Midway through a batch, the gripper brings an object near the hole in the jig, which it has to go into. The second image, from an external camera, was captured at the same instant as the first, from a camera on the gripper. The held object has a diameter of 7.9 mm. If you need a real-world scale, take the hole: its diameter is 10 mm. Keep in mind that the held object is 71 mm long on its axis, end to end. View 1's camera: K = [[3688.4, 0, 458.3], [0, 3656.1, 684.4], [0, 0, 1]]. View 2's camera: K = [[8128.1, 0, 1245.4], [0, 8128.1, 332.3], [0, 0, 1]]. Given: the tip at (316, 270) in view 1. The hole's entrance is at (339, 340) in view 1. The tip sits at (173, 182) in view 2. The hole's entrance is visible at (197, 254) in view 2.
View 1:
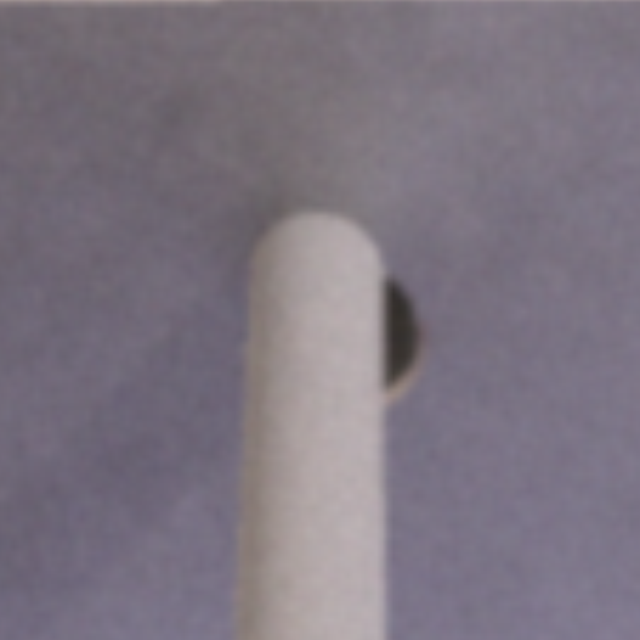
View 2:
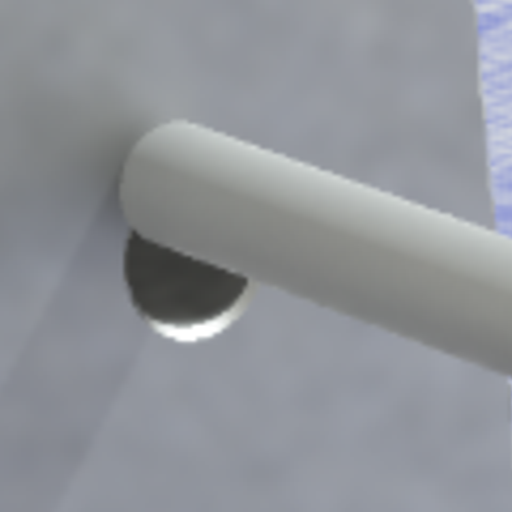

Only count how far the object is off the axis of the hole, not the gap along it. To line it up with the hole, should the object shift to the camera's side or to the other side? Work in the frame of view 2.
the other side

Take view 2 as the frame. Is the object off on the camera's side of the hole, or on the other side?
the camera's side

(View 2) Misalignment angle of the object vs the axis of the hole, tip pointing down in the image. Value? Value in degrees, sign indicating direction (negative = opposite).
0

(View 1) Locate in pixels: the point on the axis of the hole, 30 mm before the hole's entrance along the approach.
(337, 619)

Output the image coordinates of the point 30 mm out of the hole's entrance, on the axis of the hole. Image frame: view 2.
(467, 356)

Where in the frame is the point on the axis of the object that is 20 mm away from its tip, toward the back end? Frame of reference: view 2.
(351, 248)

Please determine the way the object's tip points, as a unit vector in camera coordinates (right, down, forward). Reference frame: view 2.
[-0.65, -0.22, 0.73]

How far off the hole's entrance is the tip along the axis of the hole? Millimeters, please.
0.1 mm

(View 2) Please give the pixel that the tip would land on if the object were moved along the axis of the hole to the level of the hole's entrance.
(171, 182)

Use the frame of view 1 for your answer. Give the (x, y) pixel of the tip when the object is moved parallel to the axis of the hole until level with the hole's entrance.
(316, 268)
